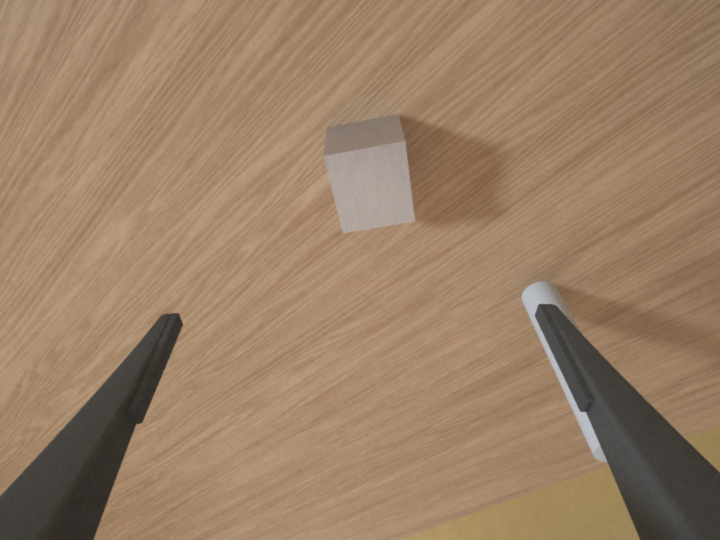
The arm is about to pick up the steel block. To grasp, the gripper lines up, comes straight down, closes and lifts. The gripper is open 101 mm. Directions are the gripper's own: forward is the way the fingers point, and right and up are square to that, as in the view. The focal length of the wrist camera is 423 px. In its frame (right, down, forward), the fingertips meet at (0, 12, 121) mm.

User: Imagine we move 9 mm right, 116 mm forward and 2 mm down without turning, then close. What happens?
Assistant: It's held firmly, and lifts cleanly.
